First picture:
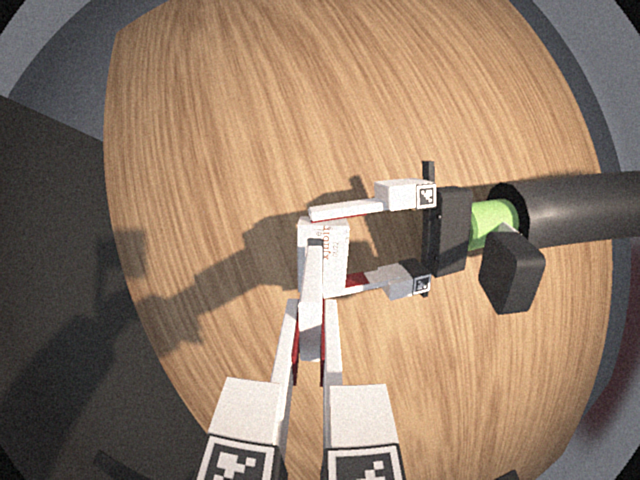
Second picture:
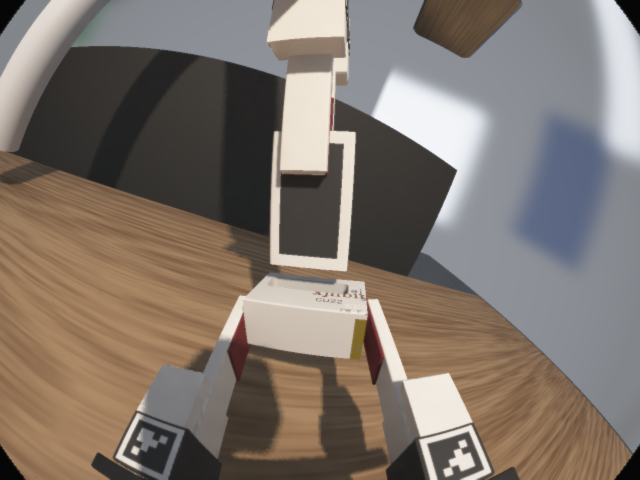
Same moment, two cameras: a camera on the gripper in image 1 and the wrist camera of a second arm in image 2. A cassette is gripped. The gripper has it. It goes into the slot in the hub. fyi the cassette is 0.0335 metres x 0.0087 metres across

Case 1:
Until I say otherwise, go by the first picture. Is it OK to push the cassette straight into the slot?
Yes. It's lined up and straight, so push it straight in.
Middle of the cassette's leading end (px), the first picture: (314, 271)
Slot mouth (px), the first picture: (314, 264)
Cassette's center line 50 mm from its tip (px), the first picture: (310, 325)
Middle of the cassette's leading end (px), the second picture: (308, 264)
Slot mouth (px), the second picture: (308, 285)
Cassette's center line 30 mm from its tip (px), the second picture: (311, 195)
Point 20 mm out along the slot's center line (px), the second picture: (309, 242)
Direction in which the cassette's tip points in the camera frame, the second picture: [-0.05, 0.98, 0.22]
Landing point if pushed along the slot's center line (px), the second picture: (308, 285)
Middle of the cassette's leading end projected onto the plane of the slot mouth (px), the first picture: (314, 264)
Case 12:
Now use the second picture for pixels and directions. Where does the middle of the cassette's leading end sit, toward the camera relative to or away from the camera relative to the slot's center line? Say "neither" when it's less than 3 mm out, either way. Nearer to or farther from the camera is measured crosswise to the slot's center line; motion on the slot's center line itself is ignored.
neither
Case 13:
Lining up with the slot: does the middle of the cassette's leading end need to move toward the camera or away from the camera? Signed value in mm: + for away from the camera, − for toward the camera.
0.0
